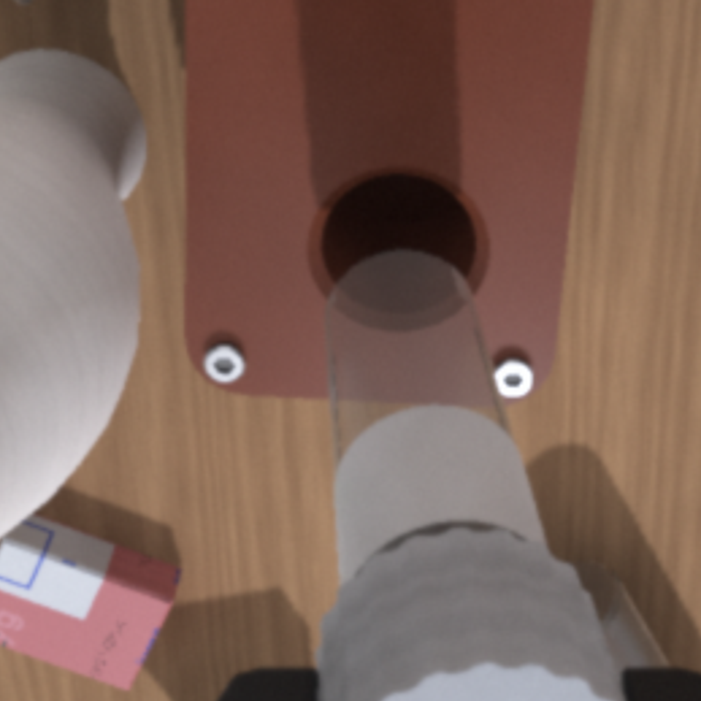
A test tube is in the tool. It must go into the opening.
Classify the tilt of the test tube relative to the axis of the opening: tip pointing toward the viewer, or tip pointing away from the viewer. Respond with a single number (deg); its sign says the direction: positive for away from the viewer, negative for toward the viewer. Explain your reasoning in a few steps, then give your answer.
If it were straight, the test tube would be seen about 30° from end-on
It's seen about 31° from end-on
Its back end leans 31 - 30 = 1° away from the viewer, so its tip points toward the viewer
Answer: -1
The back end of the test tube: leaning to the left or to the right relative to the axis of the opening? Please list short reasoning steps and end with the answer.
Tip at (399, 314)
50 mm back along its center line: (454, 629)
If it were straight, that would be at (396, 623)
The difference has a component of 58.4 px to the right
At about 12.03 px/mm, that's 58.4 / 12.03 = 4.9 mm
Its back end leans asin(4.9 / 50) = 6° that way, so its tip points to the left
Answer: Right
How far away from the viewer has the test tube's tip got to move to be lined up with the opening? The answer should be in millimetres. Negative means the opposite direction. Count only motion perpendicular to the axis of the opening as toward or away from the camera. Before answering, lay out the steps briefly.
Tip at (399, 314), opening at (398, 251)
Gap along the axis ≈ 9.6 mm
Pushed straight in, it lands at (399, 276)
Its miss has a component of 25.5 px away from the viewer
Scale that way ≈ 6.94 px/mm
Offset = 25.5 / 6.94 = 3.7 mm
Answer: -3.7
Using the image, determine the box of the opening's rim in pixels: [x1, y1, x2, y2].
[320, 179, 476, 320]
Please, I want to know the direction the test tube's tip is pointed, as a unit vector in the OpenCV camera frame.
[-0.10, -0.32, 0.94]
